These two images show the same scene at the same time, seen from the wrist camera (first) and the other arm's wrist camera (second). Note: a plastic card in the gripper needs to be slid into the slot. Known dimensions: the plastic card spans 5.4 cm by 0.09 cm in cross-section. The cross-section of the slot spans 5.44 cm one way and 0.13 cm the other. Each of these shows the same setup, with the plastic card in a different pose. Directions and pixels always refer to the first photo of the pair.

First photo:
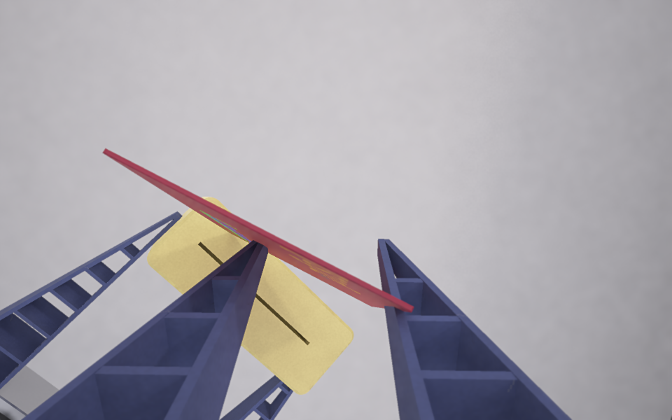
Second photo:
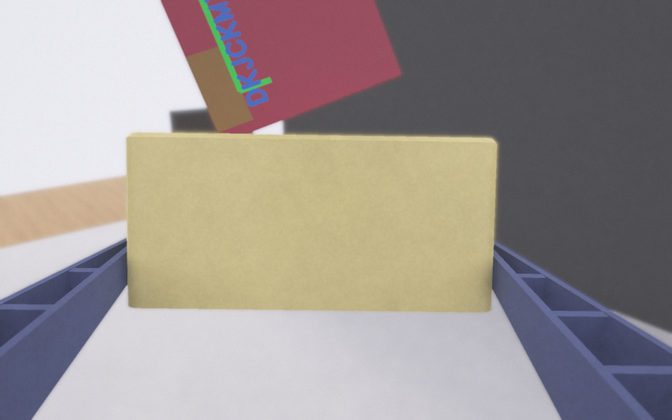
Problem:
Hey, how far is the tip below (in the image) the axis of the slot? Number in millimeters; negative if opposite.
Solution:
-10.8

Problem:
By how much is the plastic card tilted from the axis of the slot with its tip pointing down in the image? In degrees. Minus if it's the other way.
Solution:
+14

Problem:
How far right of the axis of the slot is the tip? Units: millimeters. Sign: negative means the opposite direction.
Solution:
+13.2
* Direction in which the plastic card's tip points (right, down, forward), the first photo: [0.01, 0.20, 0.98]

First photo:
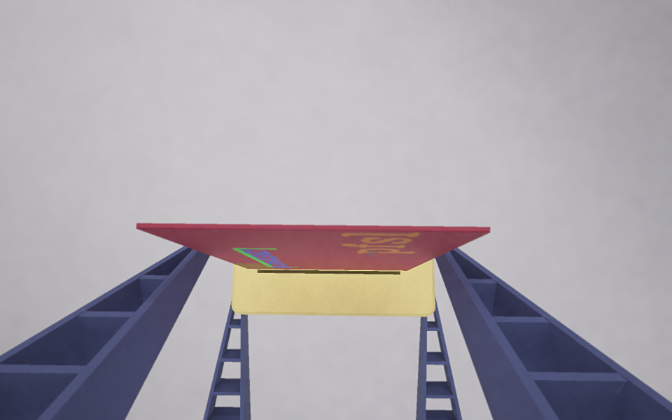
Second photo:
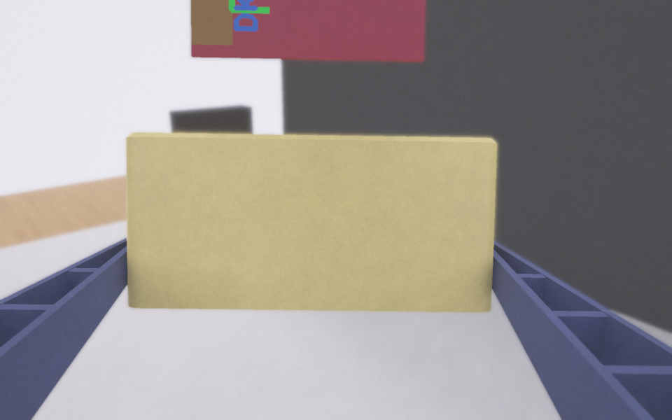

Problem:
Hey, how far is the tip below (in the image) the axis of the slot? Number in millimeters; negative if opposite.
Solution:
0.0

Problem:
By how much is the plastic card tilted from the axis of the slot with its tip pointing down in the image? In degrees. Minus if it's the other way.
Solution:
0

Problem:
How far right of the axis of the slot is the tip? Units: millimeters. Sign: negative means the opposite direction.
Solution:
0.0
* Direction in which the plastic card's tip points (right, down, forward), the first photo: [0.01, 0.20, 0.98]

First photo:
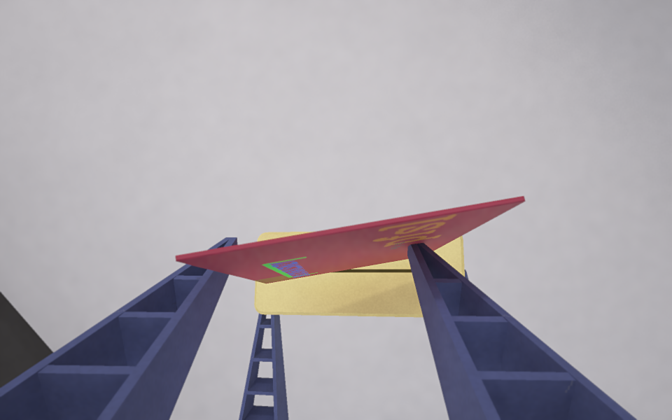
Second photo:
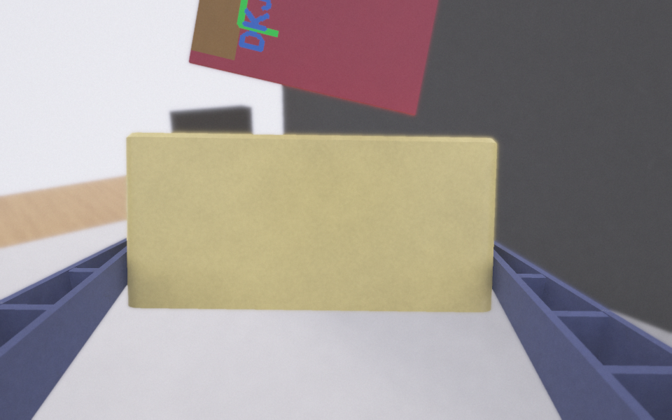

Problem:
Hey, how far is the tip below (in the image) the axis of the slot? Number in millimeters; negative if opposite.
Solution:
0.0

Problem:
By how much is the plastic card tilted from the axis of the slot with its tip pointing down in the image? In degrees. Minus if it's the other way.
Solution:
0

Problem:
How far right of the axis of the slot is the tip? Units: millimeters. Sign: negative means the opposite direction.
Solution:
0.0
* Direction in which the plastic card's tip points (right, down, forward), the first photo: [0.01, 0.20, 0.98]
